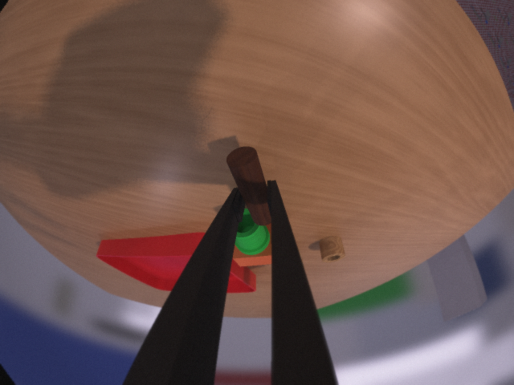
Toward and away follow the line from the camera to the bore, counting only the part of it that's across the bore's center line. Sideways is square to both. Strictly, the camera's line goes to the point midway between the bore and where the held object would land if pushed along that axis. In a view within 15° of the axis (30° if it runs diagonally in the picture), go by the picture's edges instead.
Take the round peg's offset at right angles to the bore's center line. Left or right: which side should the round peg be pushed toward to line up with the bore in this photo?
left
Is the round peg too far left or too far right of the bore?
right
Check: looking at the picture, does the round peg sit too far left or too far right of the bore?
Too far right
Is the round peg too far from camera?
No
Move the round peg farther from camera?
Yes
